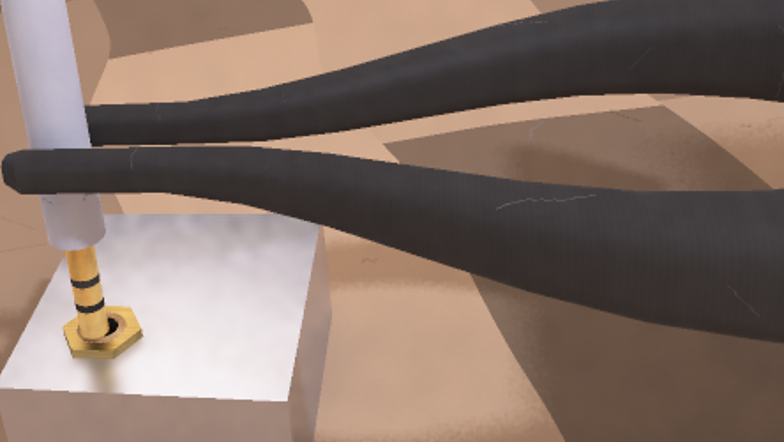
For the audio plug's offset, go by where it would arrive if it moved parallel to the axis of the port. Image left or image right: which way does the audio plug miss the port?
Image left
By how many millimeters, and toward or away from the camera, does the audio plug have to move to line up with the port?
1.9 mm away from the camera.
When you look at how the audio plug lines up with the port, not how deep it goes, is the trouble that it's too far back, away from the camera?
No
